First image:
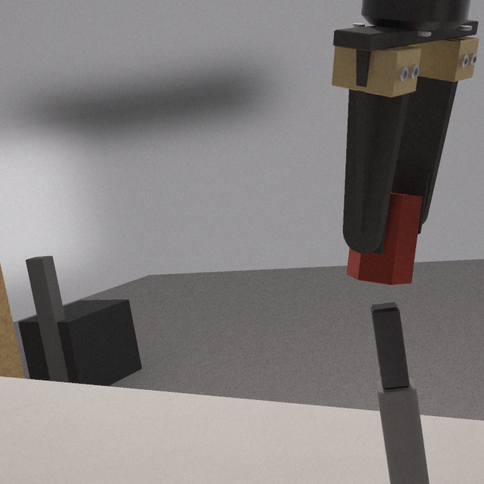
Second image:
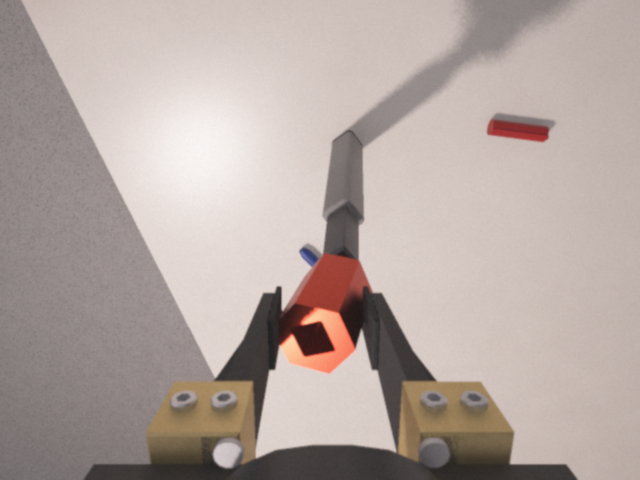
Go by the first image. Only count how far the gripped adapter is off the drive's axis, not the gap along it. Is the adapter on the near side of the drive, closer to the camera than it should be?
No
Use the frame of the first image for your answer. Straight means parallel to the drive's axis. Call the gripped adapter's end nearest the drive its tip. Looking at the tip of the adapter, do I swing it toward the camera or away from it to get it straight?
Away
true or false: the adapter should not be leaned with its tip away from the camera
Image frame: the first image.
false
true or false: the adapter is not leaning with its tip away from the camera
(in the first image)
true
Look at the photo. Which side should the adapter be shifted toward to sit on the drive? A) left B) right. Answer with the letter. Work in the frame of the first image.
B
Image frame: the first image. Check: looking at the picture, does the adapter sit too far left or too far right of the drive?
Too far left
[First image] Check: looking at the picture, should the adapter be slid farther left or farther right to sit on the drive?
Farther right
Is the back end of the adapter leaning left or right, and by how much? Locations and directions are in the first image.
Right, 14.4°
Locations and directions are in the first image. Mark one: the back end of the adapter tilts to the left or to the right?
right
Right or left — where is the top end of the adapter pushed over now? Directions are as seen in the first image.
It is pushed over to the right.
